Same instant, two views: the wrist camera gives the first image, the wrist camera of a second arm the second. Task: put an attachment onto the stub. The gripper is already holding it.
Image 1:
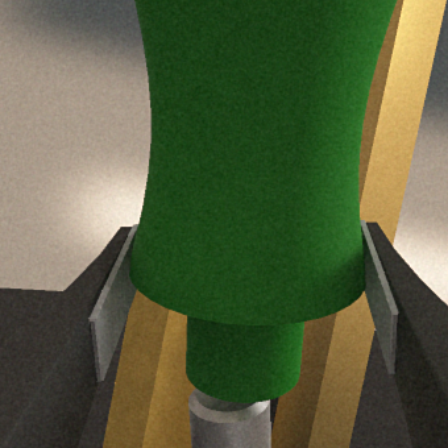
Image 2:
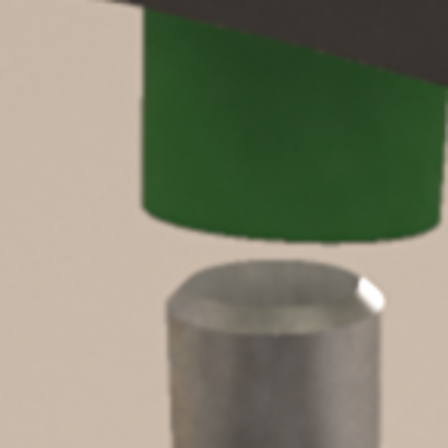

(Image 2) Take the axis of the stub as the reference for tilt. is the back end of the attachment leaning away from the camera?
yes
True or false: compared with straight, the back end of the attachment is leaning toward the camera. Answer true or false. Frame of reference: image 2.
false
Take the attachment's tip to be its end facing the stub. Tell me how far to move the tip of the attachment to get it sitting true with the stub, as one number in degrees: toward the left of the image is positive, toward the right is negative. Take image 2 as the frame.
-3°
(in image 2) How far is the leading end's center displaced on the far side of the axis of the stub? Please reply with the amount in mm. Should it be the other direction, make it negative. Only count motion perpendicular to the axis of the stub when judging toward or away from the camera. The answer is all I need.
2.7
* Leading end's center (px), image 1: (243, 370)
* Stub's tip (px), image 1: (229, 392)
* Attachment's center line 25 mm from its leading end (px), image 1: (249, 258)
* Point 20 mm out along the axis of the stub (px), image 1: (225, 304)
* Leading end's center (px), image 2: (291, 214)
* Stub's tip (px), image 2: (273, 282)
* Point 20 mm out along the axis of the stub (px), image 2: (269, 11)
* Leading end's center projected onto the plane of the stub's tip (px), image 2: (291, 272)
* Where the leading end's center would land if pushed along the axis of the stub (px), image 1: (243, 389)
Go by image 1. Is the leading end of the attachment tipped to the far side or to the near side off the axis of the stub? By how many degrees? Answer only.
Far side, 1°
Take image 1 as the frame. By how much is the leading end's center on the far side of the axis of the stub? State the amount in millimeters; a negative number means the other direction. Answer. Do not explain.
0.6
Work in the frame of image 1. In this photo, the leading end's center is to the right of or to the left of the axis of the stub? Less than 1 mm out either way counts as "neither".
Right
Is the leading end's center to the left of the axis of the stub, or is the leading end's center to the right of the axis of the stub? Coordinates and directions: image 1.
Right
